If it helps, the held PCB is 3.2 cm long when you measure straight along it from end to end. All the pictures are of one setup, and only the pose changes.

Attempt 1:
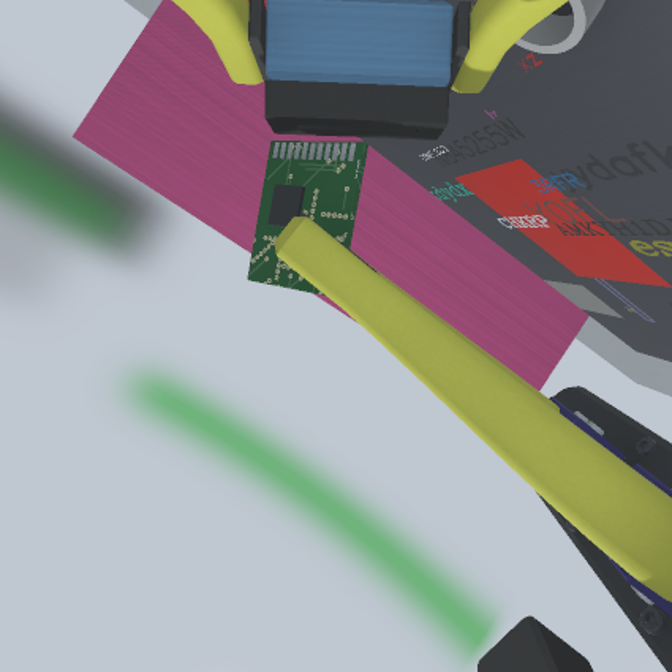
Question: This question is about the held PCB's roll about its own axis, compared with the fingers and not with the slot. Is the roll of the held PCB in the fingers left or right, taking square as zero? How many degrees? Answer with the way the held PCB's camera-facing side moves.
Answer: Left, 31.3 degrees
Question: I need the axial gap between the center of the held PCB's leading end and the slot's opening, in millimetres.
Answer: 3.1 mm

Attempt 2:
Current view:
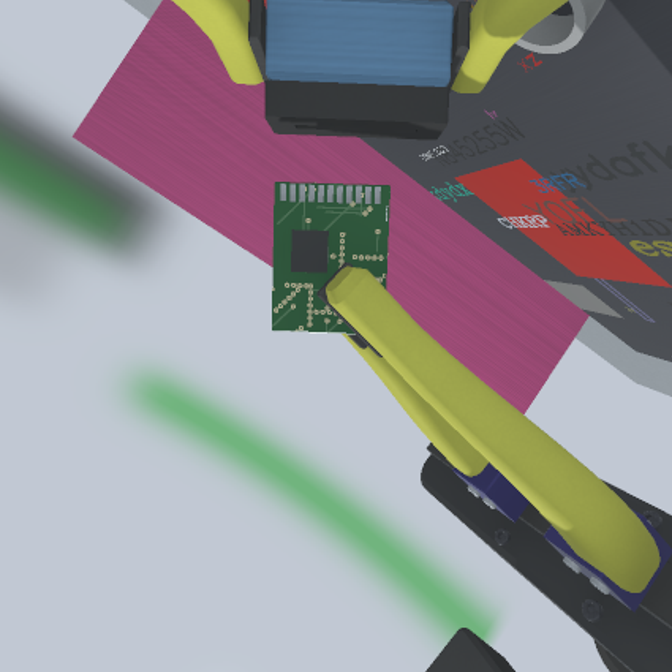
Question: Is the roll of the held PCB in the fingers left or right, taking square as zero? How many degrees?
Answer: Left, 25.3 degrees
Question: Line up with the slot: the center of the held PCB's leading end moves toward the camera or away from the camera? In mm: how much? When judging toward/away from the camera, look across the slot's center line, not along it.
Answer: Away, 1.8 mm
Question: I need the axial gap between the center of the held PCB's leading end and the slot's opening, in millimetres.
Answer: 12.0 mm

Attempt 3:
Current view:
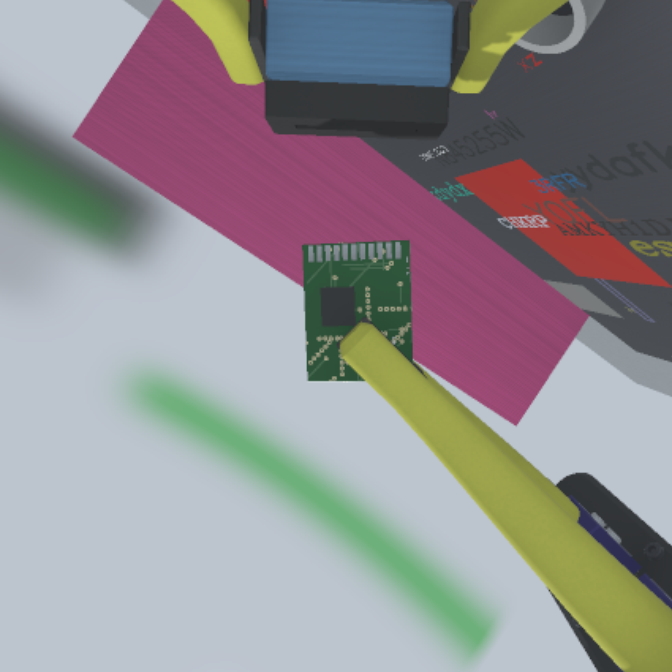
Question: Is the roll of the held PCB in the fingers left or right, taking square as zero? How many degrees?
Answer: Left, 9.2 degrees
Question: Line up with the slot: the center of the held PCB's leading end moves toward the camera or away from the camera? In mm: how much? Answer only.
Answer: Toward, 4.5 mm
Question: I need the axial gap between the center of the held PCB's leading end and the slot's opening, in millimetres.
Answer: 24.0 mm

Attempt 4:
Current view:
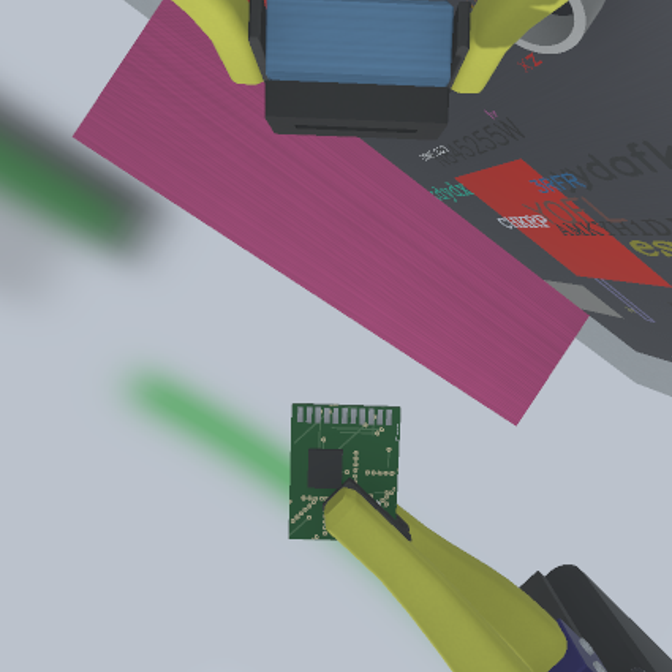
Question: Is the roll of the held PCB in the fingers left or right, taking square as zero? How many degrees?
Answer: 0.0 degrees
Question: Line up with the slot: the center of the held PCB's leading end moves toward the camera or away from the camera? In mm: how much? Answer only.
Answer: 0.0 mm
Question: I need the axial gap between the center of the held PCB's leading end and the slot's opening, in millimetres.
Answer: 60.8 mm

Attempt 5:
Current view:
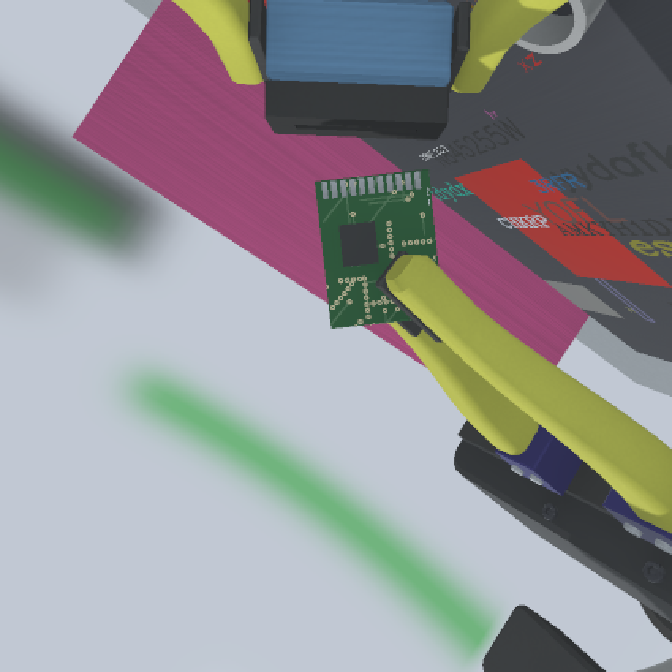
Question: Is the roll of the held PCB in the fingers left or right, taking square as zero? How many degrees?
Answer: Left, 24.7 degrees
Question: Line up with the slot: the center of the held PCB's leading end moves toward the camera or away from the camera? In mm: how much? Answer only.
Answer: Away, 0.1 mm
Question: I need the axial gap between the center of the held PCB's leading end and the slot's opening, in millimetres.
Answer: 9.7 mm

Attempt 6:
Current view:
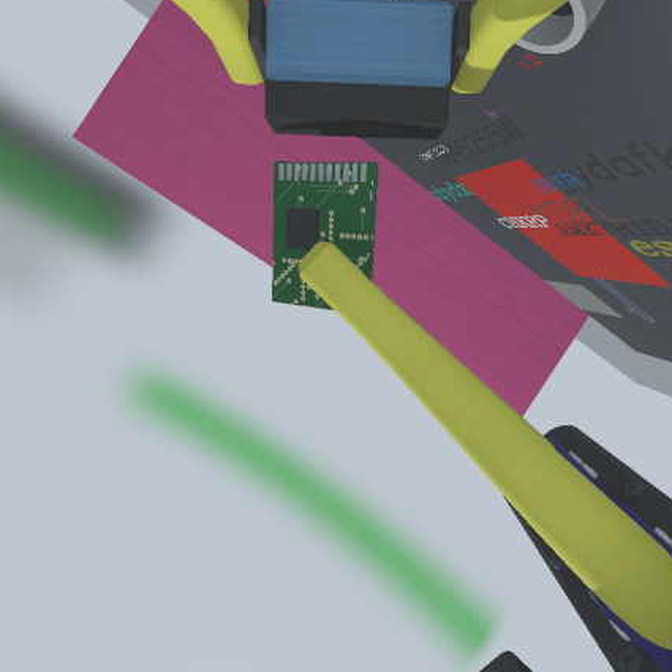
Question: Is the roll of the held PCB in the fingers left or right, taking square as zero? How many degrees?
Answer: Left, 24.7 degrees
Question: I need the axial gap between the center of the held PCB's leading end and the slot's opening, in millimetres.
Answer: 7.2 mm

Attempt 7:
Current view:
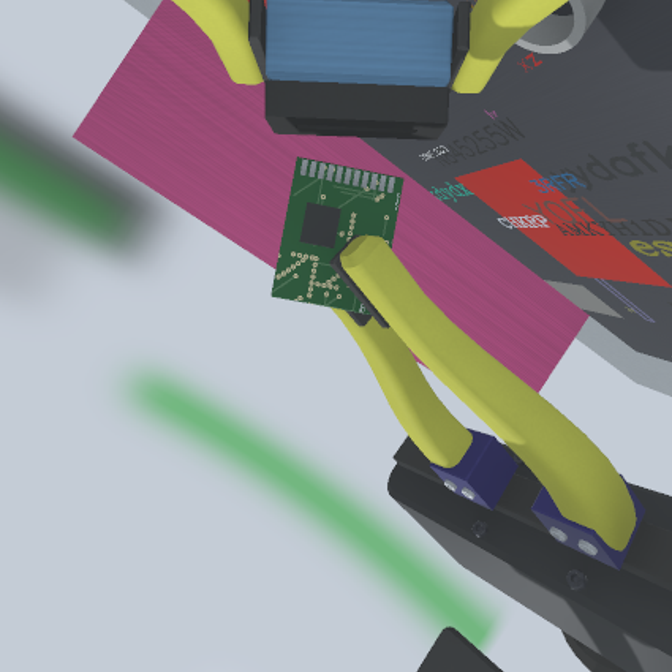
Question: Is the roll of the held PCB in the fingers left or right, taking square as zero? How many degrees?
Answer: Left, 28.1 degrees
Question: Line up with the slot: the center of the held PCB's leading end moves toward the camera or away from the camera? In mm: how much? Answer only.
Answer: Toward, 5.8 mm
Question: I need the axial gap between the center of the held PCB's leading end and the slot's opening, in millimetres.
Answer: 7.2 mm

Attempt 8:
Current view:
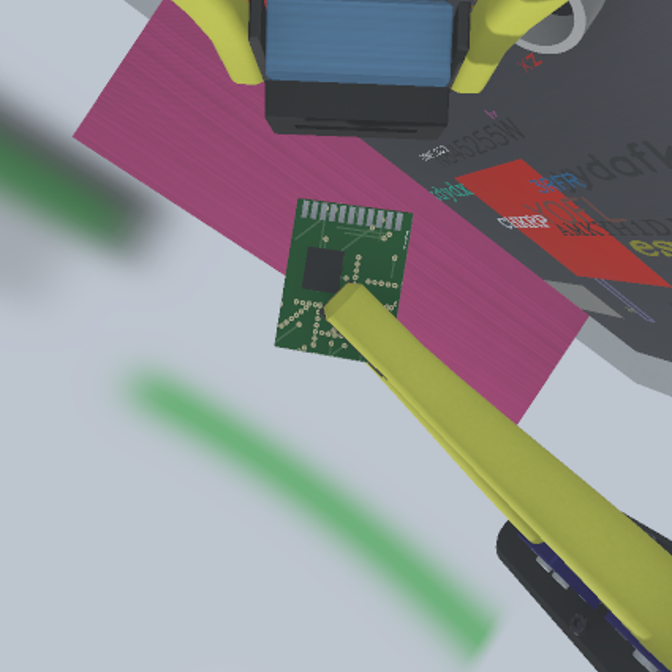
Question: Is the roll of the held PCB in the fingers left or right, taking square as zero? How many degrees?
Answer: Left, 15.5 degrees
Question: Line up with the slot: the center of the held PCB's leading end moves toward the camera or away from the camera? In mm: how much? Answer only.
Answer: Away, 3.6 mm
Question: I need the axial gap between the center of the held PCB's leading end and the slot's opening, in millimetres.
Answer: 16.6 mm
